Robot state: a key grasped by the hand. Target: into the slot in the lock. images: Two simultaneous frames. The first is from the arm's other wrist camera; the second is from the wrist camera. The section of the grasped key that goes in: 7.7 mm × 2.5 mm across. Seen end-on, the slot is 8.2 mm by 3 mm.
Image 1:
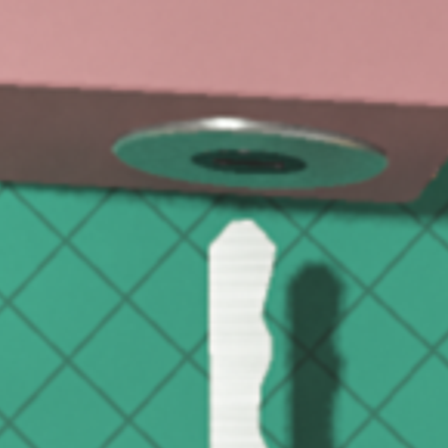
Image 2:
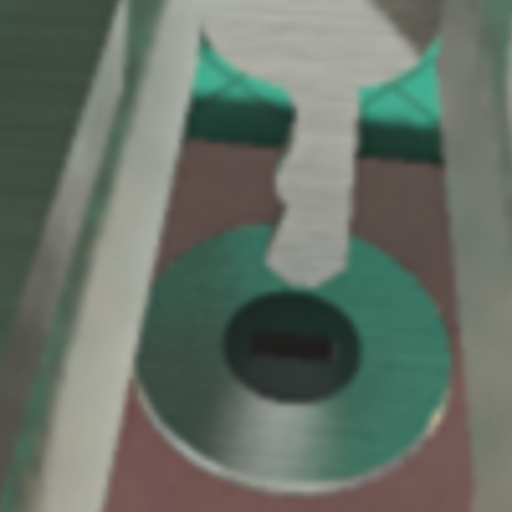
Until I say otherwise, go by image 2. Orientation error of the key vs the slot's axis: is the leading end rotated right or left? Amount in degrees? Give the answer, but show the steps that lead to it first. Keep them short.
Leading end at (304, 275)
30 mm back along its center line: (317, 54)
If it were straight, that would be at (342, 55)
The difference has a component of 24.4 px left
At about 11.48 px/mm, that's 24.4 / 11.48 = 2.1 mm
Its tail end leans asin(2.1 / 30) = 4° that way, so its leading end points right
=> 4 degrees right
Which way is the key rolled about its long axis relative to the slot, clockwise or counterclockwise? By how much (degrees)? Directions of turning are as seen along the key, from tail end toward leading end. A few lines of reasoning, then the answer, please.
Across its leading end, its midline runs from (292, 274) to (316, 275)
Matched to the slot, that would run from (292, 274) to (316, 275)
So it's rolled about 0°
=> 0 degrees
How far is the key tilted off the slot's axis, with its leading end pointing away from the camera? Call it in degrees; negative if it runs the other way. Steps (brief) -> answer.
If it were straight, the key would be seen about 40° from end-on
It's seen about 39° from end-on
Its tail end leans 40 - 39 = 1° closer to the camera, so its leading end points farther from the camera
=> 1
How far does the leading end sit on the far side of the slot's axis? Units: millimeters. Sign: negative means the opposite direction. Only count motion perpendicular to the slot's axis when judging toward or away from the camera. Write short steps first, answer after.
Image 2: leading end at (304, 275), slot at (292, 346)
Image 1: leading end at (242, 223), slot at (248, 162)
Let g be the gap along the axis, d the offset away from image 2's camera, and s the offset to the right in image 2
s ≈ 0.0 mm
In image 2 it looks 6.8 mm out along the axis: 0.61 g + 0.79 d = 6.8
In image 1 it looks 7.2 mm out along the axis: 0.98 g + 0.2 d - 0.02 s = 7.2
Solving: g = 6.6 mm, d = 3.5 mm
=> 3.5
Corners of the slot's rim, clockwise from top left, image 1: (213, 158), (284, 161), (283, 167), (213, 163)
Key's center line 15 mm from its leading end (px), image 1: (243, 350)
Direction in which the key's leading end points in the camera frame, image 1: [0.00, -0.99, 0.13]
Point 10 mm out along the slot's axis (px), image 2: (303, 280)
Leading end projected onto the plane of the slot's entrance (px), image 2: (297, 317)
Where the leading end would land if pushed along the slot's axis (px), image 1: (246, 168)
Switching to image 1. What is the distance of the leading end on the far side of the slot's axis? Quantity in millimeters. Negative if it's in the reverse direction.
3.5
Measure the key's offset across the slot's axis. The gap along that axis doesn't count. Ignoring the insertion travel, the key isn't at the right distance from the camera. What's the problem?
It's too far from the camera.
